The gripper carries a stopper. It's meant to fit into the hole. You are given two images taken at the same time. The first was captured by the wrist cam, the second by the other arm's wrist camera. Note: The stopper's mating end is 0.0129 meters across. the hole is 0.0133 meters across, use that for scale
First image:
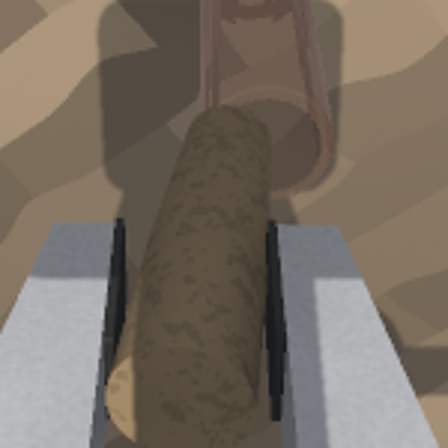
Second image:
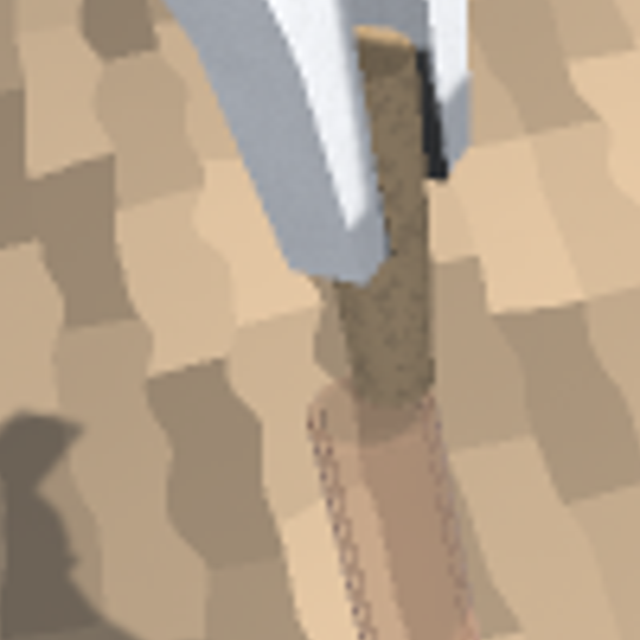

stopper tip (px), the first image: (228, 141)
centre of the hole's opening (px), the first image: (266, 146)
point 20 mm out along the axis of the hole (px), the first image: (274, 244)
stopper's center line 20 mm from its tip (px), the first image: (211, 238)
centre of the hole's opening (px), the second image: (371, 409)
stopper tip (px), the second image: (394, 383)
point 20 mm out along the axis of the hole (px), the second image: (344, 284)
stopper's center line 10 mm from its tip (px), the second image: (386, 317)
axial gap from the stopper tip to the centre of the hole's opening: 1 mm
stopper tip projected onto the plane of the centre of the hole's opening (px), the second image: (395, 387)
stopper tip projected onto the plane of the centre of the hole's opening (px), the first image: (228, 138)
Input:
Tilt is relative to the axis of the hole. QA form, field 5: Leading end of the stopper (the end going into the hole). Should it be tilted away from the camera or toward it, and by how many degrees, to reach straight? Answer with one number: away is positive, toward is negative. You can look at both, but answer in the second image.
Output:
5°
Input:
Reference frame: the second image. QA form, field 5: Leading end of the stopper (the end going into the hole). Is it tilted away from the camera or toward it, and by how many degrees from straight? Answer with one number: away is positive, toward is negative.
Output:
-5°
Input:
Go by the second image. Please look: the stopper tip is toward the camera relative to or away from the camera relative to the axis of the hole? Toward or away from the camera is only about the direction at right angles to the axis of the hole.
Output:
away
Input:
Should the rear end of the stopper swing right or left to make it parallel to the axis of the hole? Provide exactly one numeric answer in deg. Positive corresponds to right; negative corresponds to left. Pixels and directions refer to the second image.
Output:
-4
